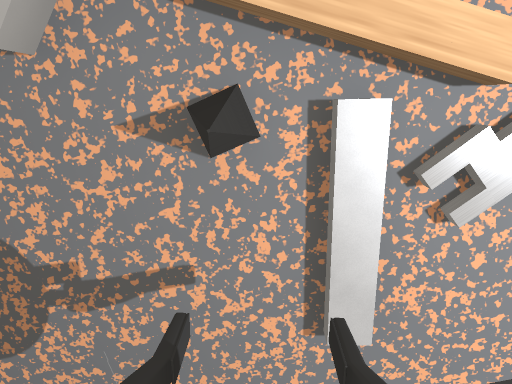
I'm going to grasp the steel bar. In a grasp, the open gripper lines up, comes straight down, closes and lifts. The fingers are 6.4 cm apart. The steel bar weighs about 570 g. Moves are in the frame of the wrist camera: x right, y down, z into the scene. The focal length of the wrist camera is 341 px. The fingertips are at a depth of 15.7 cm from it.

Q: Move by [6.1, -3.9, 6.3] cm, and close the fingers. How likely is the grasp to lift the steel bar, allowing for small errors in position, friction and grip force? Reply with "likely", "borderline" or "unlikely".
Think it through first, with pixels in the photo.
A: Open fingertips: [302, 226] and [402, 229]
Their height above the table: 0.5 cm
Way in: clear.
The fingers overlap it by 1.0 cm from their tips.
Width at the pads: 2.9 cm
Once gripped, the pads press on it head-on.
Weight: about 570 g
Center of mass: [353, 230], 0.1 cm horizontally from the middle of where it's gripped
The pads can hold that.
Answer: likely

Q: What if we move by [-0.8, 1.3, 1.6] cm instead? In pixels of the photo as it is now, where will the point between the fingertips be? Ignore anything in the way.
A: [243, 341]

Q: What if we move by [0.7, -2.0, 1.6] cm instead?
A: [273, 275]
